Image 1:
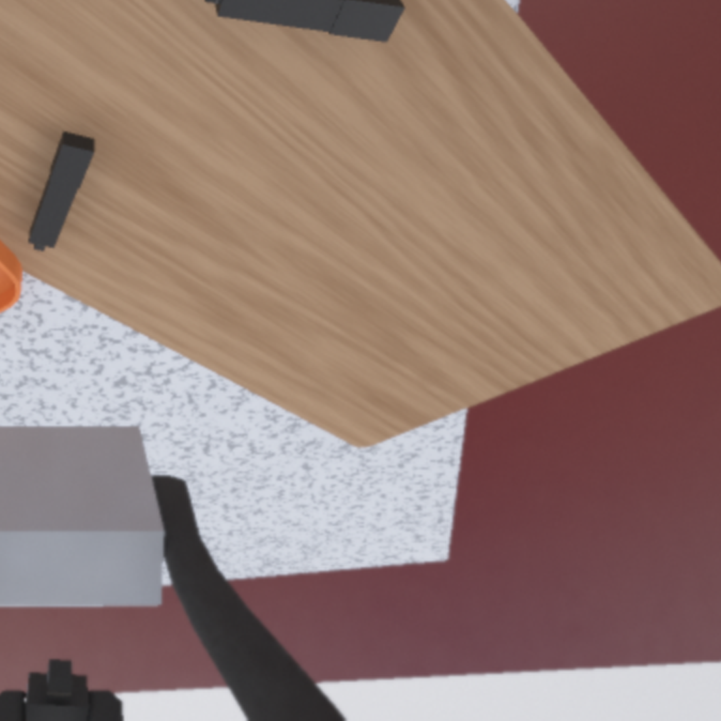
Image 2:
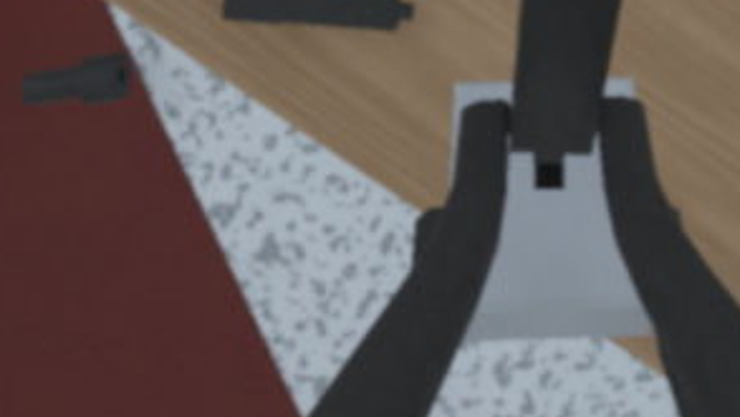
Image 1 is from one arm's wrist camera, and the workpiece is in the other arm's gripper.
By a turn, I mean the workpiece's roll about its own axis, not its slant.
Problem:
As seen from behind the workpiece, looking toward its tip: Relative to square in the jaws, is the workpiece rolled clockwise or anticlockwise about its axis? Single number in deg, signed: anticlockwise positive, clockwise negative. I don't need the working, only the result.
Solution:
-1

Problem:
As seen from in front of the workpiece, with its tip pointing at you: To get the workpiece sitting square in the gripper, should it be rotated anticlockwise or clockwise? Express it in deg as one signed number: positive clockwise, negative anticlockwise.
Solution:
1

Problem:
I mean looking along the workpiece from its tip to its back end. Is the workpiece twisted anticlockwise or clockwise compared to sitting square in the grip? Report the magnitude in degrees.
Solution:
anticlockwise, 1 degree

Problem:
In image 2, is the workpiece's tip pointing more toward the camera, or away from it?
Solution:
away
